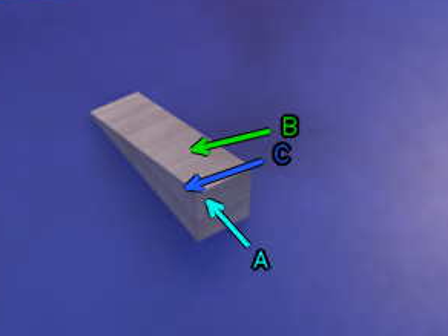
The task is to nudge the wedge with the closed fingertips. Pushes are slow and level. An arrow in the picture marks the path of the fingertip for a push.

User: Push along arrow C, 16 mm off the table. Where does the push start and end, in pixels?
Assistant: From (260, 161) to (187, 187)

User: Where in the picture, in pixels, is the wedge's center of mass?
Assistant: (180, 164)

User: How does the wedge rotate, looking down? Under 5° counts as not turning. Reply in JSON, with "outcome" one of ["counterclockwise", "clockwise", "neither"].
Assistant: {"outcome": "clockwise"}
